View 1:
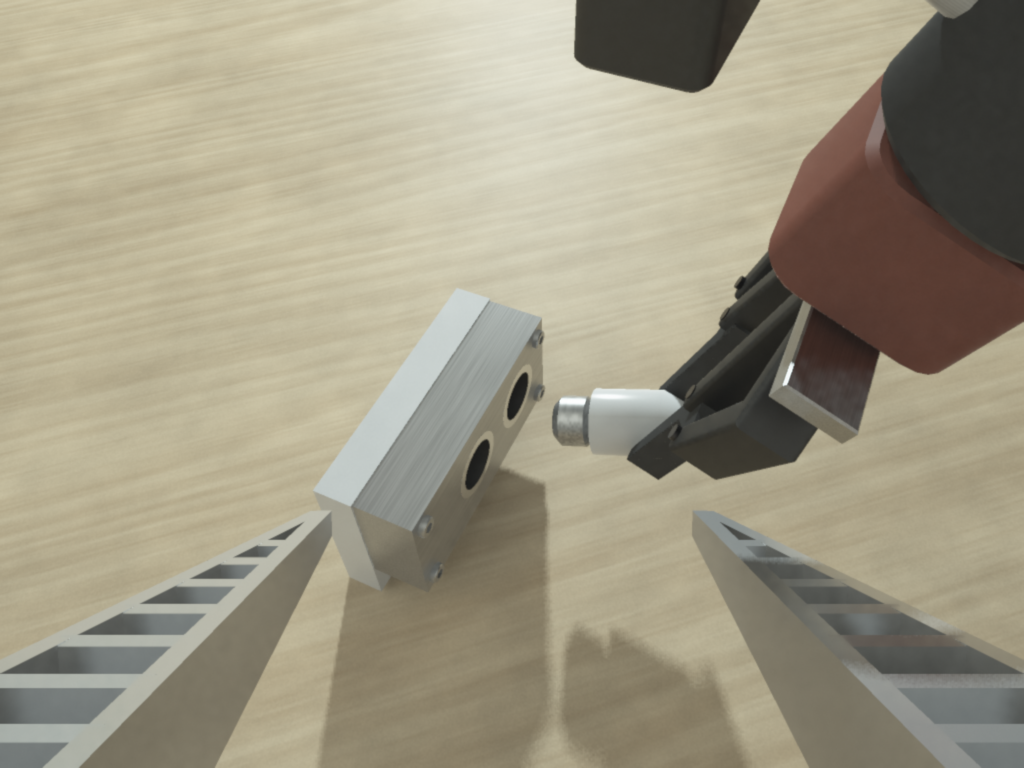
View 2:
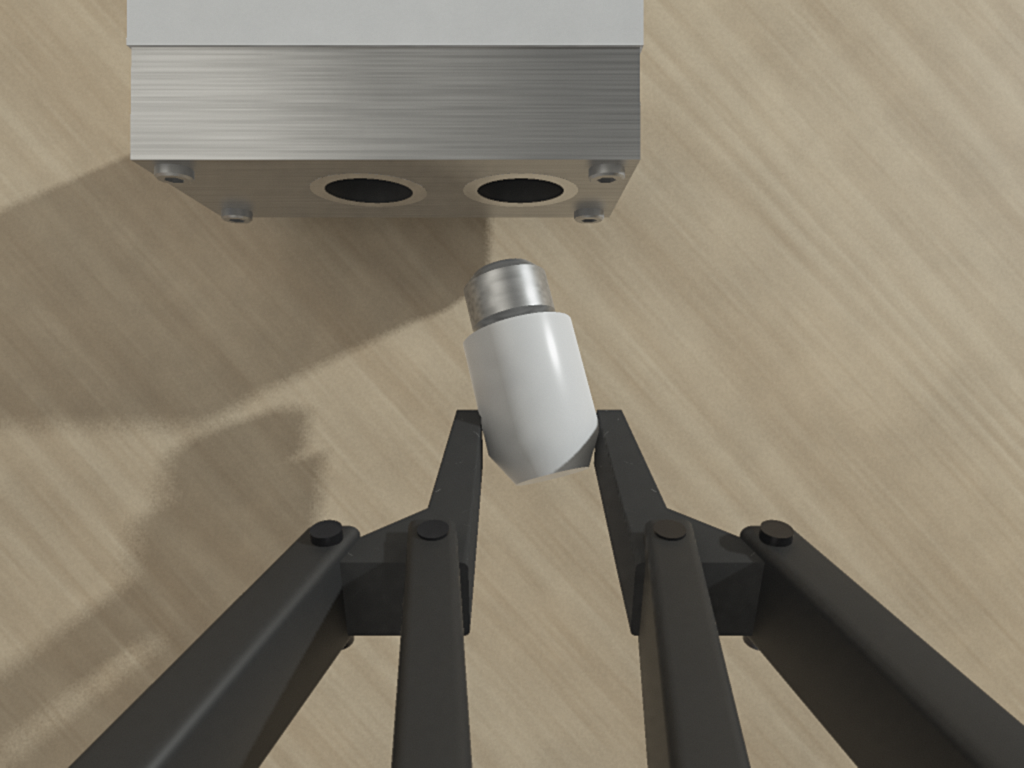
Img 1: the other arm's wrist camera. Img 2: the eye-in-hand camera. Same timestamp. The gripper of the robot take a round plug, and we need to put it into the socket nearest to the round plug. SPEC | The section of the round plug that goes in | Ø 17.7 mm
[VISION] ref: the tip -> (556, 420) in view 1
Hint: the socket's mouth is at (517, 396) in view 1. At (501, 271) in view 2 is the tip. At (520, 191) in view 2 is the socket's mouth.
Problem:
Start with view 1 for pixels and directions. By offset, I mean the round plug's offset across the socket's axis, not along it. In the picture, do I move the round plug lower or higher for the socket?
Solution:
Move it higher in the picture.

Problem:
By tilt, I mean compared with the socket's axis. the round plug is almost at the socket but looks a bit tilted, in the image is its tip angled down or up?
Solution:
its tip is angled down.

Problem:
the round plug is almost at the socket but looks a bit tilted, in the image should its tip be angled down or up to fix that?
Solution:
its tip should be angled up.

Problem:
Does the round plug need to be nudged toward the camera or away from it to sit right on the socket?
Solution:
Away from it

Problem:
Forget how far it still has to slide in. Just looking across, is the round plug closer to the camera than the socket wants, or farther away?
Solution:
closer
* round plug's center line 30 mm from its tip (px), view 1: (641, 423)
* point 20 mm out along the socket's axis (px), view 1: (569, 414)
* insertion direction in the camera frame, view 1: [-0.90, -0.32, 0.29]
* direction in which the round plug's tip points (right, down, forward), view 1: [-0.95, -0.02, 0.30]
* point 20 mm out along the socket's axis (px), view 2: (520, 285)
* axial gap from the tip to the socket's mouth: 16.9 mm
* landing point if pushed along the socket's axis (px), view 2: (501, 191)
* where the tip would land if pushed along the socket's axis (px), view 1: (513, 404)

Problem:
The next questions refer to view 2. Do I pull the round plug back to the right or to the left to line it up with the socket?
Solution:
right

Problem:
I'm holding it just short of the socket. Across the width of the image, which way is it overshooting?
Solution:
To the left.

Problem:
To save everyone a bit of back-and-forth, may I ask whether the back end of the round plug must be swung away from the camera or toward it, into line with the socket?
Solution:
Away

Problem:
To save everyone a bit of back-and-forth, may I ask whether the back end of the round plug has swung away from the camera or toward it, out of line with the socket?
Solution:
Toward
